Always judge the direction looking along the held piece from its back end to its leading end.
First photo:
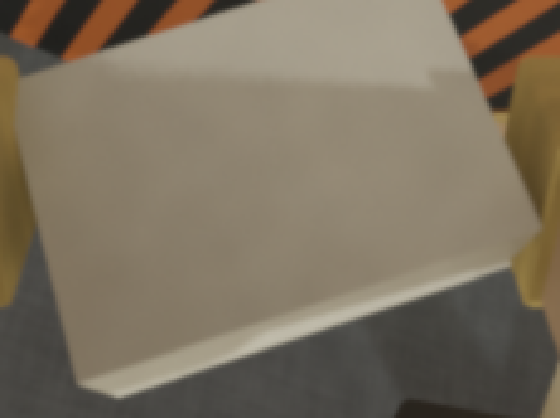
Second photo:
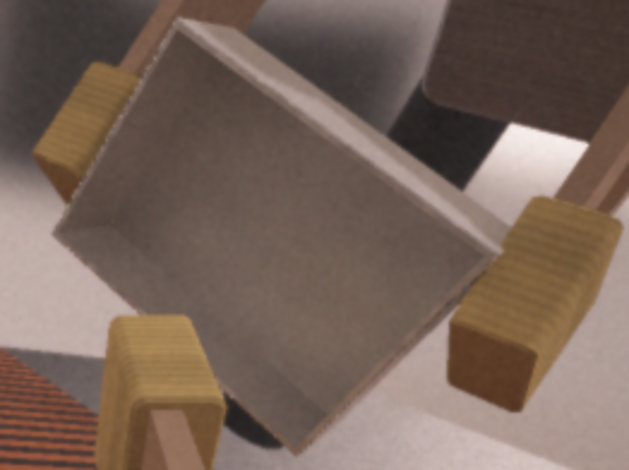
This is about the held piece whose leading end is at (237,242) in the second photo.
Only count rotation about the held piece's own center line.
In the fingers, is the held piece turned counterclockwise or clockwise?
counterclockwise
